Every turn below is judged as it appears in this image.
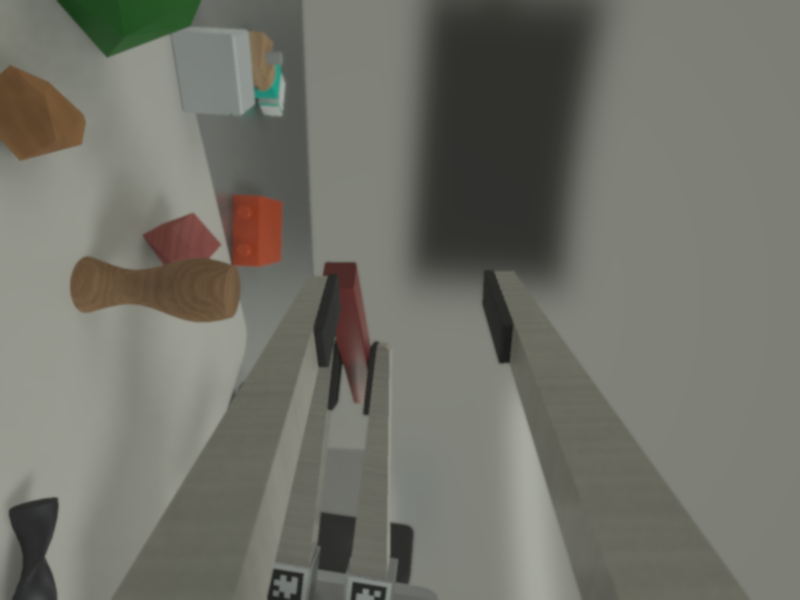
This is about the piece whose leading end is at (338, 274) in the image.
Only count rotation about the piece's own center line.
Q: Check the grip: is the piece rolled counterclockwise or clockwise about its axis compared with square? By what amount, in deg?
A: Counterclockwise, 6°
